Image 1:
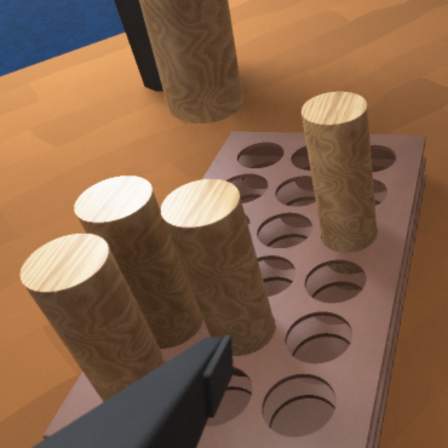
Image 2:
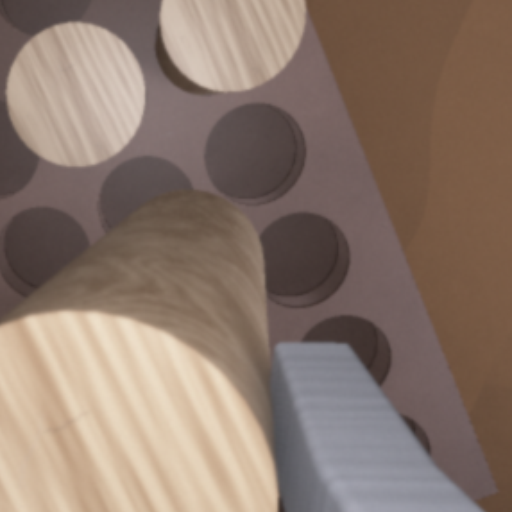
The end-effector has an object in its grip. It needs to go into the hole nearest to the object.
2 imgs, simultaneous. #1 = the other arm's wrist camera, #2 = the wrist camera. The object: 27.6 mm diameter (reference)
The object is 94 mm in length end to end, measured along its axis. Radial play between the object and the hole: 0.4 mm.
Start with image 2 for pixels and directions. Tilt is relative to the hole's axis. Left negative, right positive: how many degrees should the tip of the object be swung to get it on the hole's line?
-7°
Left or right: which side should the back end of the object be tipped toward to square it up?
Right
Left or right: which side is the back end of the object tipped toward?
Left
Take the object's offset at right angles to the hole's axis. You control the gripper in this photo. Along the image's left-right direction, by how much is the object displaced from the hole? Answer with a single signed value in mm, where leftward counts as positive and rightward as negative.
-7 mm
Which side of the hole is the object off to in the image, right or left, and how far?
Right, 7 mm
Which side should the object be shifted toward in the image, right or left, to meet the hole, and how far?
Left, 7 mm
